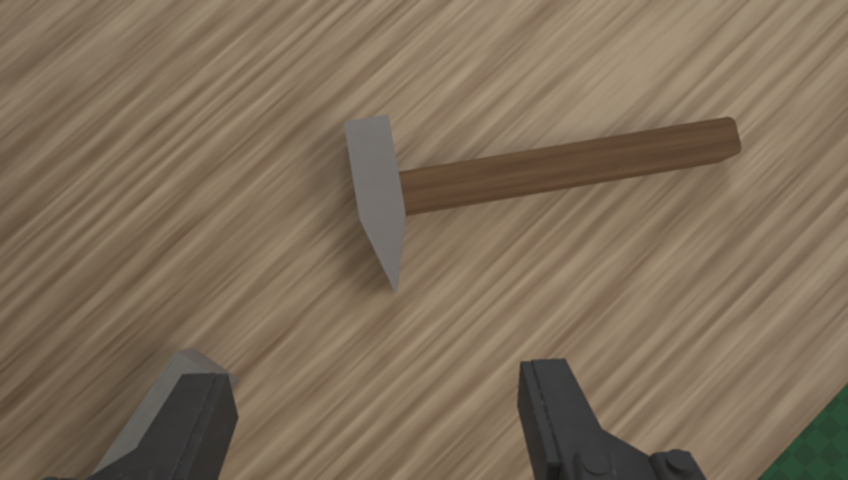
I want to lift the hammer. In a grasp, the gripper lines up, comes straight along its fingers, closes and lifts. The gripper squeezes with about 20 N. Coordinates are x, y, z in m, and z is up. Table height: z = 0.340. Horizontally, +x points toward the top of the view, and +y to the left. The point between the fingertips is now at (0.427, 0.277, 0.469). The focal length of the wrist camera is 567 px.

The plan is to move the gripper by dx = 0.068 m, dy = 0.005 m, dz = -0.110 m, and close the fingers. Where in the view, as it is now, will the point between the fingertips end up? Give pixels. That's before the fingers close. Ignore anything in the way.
(385, 191)

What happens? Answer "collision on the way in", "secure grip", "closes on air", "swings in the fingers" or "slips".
secure grip

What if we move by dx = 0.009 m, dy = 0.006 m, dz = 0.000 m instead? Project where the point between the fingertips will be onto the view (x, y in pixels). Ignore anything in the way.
(353, 348)

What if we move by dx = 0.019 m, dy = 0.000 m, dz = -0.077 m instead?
(390, 305)
